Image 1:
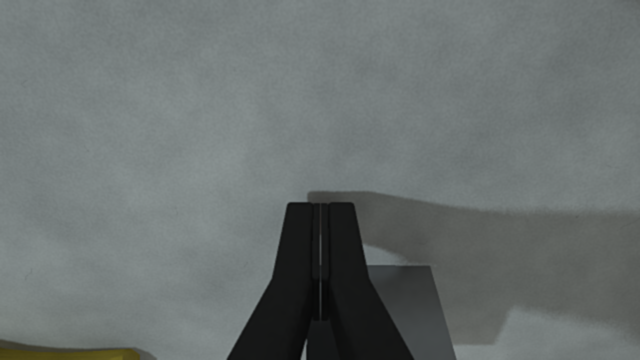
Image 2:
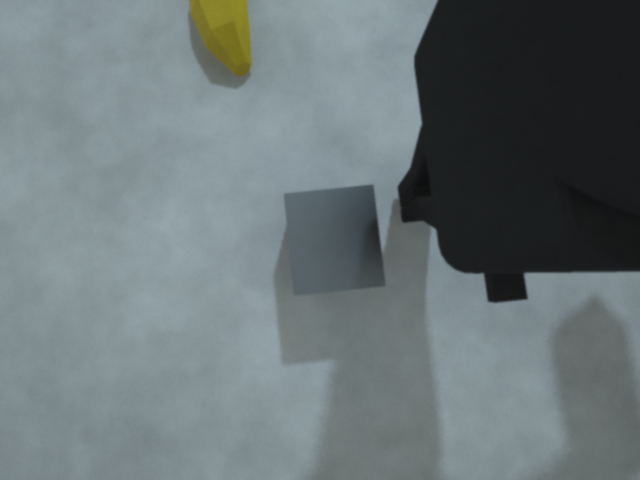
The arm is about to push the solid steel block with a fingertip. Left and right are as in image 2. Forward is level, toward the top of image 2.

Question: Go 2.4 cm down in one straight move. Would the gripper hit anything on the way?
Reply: Yes
